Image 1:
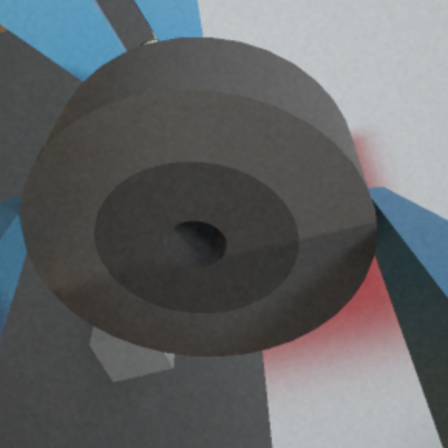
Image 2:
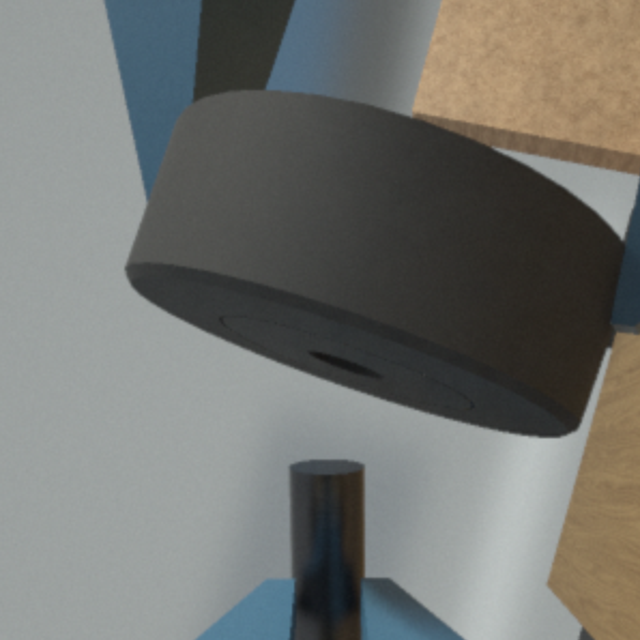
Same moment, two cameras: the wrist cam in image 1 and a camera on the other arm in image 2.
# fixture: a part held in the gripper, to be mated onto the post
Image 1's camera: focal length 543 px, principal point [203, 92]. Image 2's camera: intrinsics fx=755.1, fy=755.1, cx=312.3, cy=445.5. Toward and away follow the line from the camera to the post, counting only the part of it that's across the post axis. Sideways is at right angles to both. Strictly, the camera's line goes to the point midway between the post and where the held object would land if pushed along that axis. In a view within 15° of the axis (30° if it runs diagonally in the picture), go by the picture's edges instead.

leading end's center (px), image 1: [202, 172]
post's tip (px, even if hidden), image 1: [204, 148]
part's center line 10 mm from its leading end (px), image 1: [198, 219]
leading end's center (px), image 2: [345, 365]
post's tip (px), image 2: [326, 466]
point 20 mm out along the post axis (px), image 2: [324, 257]
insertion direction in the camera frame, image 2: [0.01, 0.98, 0.17]
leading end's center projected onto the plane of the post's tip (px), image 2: [346, 466]
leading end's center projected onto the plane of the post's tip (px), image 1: [193, 153]
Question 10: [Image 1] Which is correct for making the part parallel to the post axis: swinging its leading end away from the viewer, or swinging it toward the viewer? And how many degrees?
away, 13°
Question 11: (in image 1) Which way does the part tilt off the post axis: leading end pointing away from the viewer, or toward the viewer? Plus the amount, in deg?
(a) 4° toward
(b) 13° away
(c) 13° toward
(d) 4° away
c
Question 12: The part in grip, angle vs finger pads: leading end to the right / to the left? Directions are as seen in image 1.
right
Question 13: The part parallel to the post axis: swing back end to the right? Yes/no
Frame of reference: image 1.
yes
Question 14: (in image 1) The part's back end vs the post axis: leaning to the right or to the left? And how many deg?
left, 19°
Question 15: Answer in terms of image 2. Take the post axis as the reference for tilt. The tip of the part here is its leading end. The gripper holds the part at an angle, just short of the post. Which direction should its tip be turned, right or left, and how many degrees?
Right, 20 degrees
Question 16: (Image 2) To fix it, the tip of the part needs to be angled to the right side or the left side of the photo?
It needs to be angled to the right side.
